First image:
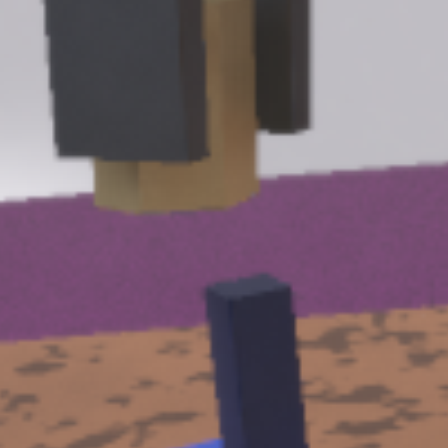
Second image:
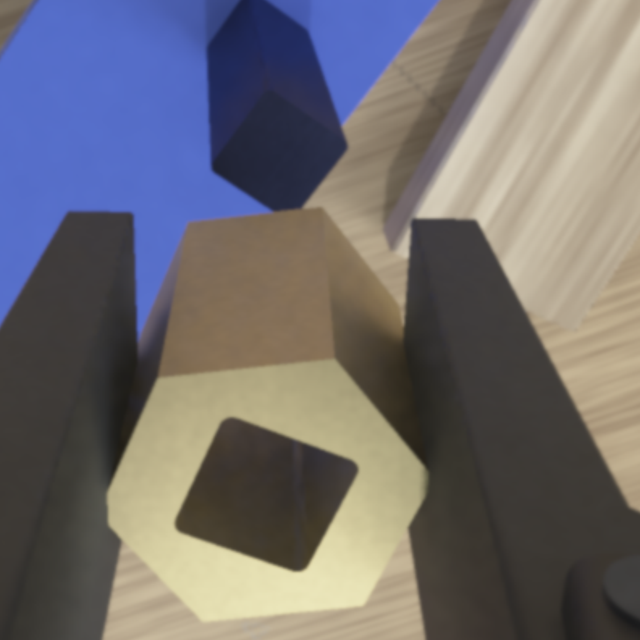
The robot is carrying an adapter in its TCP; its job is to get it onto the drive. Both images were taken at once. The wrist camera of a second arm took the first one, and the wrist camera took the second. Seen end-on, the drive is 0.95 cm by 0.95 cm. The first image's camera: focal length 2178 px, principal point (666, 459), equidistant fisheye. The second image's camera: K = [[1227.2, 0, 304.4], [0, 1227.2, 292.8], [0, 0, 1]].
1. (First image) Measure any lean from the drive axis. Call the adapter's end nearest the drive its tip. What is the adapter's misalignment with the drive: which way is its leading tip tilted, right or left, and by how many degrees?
Left, 3 degrees
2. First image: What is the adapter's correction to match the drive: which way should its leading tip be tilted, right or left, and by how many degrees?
Right, 3 degrees
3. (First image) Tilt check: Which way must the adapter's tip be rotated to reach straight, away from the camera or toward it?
The tip must be rotated 2° away from the camera.
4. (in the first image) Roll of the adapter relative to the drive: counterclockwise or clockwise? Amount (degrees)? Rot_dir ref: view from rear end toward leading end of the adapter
counterclockwise, 13 degrees
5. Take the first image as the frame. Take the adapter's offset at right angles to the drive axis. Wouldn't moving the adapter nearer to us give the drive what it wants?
Yes
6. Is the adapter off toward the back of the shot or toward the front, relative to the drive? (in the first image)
Toward the back
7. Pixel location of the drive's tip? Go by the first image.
(247, 286)
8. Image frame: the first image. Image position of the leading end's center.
(177, 201)
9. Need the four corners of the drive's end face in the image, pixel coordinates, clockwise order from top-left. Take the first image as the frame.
(201, 286), (264, 273), (293, 285), (229, 299)
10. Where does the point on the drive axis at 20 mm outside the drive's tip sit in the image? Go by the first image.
(232, 141)
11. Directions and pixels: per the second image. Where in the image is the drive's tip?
(279, 157)
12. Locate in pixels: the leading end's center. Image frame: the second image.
(269, 317)
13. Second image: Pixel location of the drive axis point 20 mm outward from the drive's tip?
(295, 244)
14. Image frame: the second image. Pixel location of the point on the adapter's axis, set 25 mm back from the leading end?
(266, 474)
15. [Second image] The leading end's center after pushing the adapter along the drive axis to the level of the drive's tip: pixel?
(262, 263)
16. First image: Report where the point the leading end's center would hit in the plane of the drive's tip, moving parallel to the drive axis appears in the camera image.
(186, 280)
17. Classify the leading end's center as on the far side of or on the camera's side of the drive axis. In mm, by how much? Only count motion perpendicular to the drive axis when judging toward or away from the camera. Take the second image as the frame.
far side, 10 mm
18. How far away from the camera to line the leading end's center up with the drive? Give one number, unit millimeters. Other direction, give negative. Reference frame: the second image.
-10
